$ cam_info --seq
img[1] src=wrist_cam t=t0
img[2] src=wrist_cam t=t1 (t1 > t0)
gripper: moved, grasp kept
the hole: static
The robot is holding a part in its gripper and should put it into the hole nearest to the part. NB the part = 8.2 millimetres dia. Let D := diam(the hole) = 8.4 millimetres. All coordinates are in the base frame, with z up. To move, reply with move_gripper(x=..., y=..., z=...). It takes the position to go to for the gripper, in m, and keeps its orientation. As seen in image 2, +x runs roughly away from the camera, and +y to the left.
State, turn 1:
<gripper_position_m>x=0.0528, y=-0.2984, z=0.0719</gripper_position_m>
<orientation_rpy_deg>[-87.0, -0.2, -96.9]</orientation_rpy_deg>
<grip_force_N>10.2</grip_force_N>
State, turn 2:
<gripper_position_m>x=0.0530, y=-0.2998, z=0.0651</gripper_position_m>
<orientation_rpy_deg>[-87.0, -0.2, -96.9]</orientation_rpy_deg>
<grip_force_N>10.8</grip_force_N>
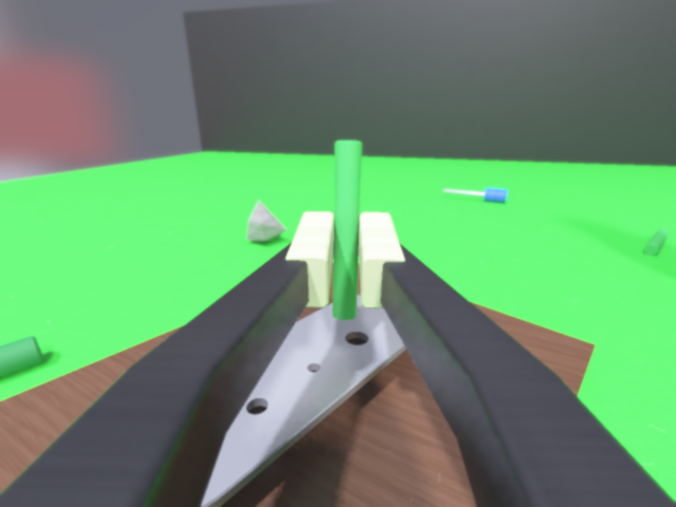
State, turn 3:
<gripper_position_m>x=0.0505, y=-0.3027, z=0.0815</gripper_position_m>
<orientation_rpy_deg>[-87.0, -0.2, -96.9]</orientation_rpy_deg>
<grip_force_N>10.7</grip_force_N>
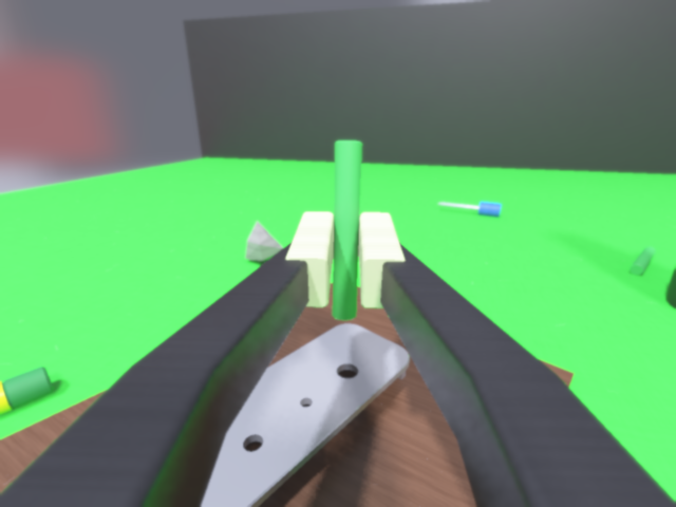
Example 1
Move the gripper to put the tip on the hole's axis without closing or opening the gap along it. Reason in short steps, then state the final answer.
Now at x=0.0505, y=-0.3027, z=0.0815
Move by x=0.0043, y=-0.0019, z=0.0000
x: 0.0505 + 0.0043 = 0.0548
y: -0.3027 - 0.0019 = -0.3046
z: 0.0815 + 0.0000 = 0.0815
Answer: move_gripper(x=0.0548, y=-0.3046, z=0.0815)
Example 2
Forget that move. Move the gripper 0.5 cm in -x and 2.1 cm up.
move_gripper(x=0.0455, y=-0.3027, z=0.1025)
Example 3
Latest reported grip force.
10.7 N
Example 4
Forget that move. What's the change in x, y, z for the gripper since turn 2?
x=-0.0025, y=-0.0029, z=0.0164
